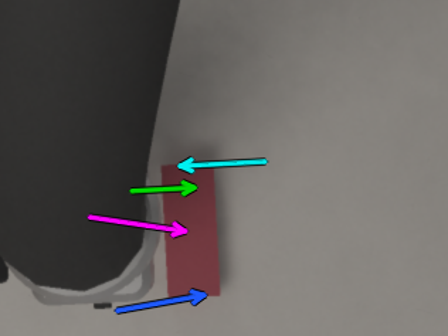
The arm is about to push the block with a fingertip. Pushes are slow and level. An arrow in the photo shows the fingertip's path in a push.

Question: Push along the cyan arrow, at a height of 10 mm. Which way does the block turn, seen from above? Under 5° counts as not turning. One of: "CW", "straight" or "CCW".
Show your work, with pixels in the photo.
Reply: The push goes from (264, 161) to (180, 166).
In the photo, it goes mostly left.
The center of mass is at (190, 230).
The push's line passes above the center of mass.
Pushing left, above the center of mass, turns it counterclockwise.
Answer: CCW
